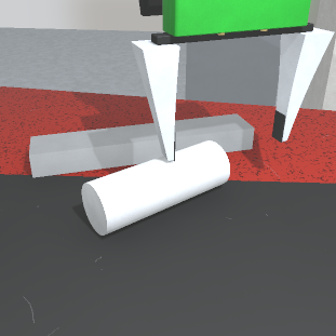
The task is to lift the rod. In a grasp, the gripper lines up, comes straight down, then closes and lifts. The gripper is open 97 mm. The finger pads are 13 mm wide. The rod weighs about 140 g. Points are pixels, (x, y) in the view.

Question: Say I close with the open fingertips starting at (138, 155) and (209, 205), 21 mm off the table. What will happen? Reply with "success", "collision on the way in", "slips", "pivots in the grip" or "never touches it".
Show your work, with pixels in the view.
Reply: Way in: clear.
The fingers overlap it by 20 mm from their tips.
Width at the pads: 40 mm
Once gripped, the pads press on it about 5° from head-on.
Weight: about 140 g
Center of mass: (159, 183), 11 mm horizontally from the middle of where it's gripped
The pads can hold that.
Answer: success
